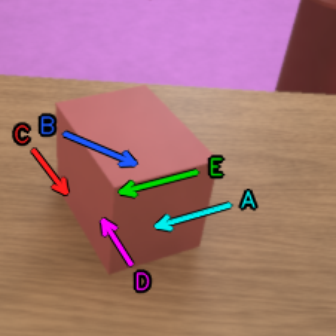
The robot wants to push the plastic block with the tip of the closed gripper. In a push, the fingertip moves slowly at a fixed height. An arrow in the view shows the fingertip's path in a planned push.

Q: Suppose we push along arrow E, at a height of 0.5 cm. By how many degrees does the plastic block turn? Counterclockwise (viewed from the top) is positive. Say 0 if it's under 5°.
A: 19
